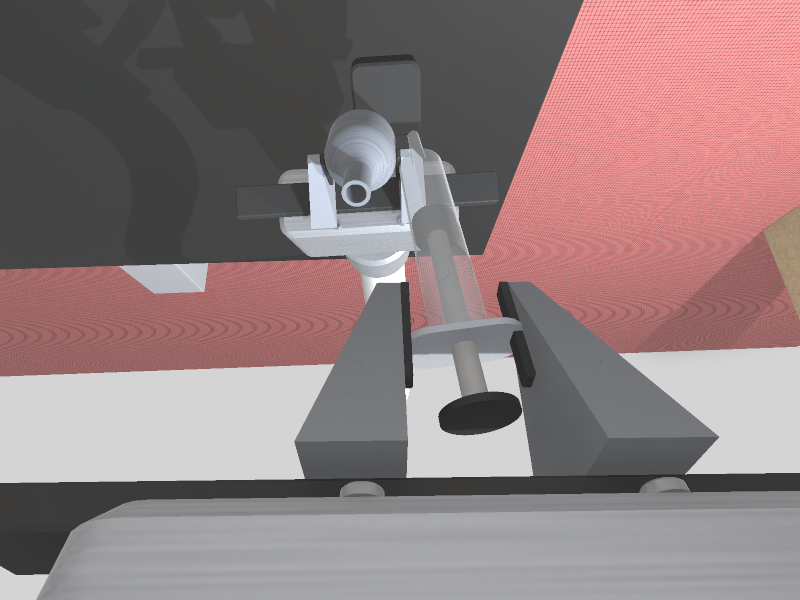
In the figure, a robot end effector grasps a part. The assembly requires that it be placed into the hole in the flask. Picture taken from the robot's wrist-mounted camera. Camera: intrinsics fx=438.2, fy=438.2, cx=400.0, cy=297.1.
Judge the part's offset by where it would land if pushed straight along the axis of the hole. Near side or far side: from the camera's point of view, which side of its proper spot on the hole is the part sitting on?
Near side
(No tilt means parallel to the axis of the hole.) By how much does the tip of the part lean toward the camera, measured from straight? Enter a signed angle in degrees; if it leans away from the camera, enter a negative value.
9°
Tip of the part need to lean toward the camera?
No
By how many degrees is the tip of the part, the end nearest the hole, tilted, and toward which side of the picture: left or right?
6° to the left
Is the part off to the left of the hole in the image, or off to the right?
It's off to the right.
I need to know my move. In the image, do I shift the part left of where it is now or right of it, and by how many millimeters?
Left of it, 18 mm
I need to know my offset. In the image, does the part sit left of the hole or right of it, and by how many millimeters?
Right of it, 18 mm
